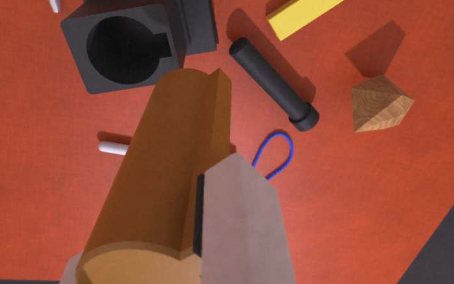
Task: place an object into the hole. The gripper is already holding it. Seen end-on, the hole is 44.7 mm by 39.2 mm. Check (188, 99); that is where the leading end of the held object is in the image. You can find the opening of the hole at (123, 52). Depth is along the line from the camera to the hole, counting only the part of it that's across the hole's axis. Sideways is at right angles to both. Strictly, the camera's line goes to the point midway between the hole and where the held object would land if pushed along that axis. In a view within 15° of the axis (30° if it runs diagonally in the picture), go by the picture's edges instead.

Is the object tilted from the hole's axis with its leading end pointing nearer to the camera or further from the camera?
nearer

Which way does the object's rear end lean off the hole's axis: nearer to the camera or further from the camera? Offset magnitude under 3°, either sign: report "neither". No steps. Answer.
neither

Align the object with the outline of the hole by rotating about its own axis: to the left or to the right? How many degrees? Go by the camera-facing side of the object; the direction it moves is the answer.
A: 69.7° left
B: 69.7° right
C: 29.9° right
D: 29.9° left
C

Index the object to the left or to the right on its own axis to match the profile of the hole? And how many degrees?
right, 29.9°

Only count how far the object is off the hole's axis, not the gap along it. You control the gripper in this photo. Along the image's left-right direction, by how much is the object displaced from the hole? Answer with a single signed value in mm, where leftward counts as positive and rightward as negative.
-38.2 mm

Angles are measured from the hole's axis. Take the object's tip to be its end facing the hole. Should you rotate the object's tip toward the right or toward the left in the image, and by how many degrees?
Toward the left, 3.0°

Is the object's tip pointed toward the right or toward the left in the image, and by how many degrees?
Toward the right, 3.0°

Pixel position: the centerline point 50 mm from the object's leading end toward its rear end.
(171, 171)

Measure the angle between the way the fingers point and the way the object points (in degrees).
3.5°

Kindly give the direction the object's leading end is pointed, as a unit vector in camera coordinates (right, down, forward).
[0.04, -0.50, 0.86]

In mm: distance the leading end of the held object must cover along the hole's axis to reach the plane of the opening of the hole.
31.4 mm

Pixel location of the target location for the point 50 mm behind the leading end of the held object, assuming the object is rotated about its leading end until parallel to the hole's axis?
(179, 170)

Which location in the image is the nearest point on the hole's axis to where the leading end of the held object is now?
(108, 78)

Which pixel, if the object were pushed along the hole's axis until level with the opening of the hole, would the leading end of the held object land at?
(192, 71)

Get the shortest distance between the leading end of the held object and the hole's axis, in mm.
38.3 mm
